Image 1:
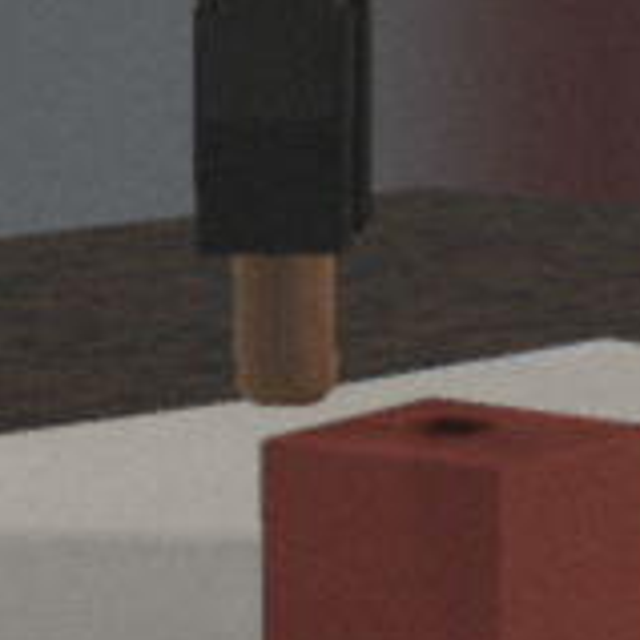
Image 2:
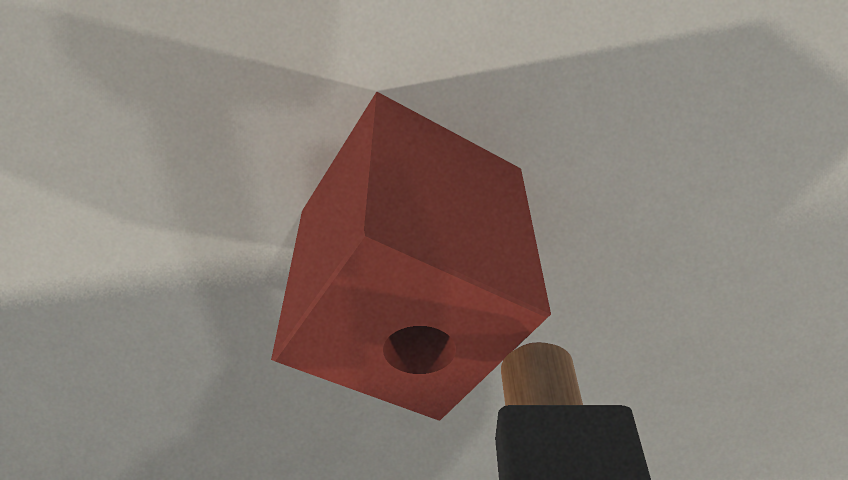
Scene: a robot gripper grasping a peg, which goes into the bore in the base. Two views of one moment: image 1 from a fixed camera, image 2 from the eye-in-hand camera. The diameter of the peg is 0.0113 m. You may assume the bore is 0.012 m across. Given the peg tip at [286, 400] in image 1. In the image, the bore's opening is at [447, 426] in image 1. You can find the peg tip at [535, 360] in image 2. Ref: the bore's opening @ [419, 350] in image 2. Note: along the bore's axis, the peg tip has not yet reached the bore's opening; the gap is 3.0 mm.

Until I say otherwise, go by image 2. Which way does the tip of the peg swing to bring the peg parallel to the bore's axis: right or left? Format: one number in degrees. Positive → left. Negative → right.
-1
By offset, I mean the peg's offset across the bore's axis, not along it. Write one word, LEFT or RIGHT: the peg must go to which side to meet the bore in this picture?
LEFT
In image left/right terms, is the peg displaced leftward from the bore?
No
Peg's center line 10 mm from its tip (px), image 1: [284, 314]
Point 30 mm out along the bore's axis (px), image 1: [447, 164]
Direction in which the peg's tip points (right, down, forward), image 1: [0.03, 0.97, 0.23]
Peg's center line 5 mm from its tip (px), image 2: [540, 385]
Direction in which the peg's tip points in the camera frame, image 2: [-0.02, -0.65, 0.76]
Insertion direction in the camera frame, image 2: [-0.01, -0.65, 0.76]
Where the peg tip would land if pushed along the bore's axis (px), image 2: [533, 345]
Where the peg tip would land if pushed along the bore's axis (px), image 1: [286, 426]
